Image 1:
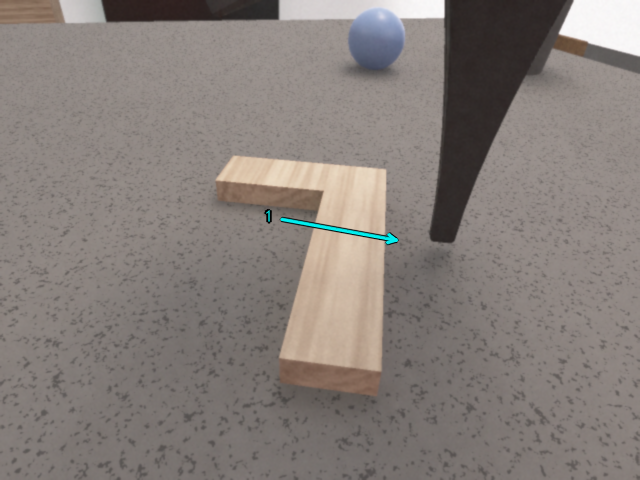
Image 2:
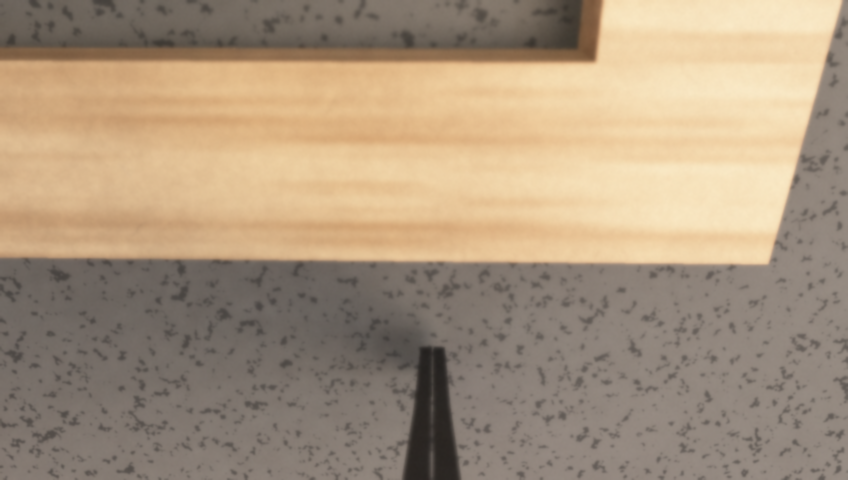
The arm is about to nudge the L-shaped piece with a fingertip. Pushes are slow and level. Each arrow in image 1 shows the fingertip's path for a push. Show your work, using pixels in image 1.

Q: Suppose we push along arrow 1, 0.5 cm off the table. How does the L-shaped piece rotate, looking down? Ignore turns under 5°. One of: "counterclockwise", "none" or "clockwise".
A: Center of mass: (323, 225)
Path: (281, 219) to (396, 240)
Looking along the push, its line passes 0.1 cm right of the center of mass.
That leaves almost no lever to turn it.
Answer: none
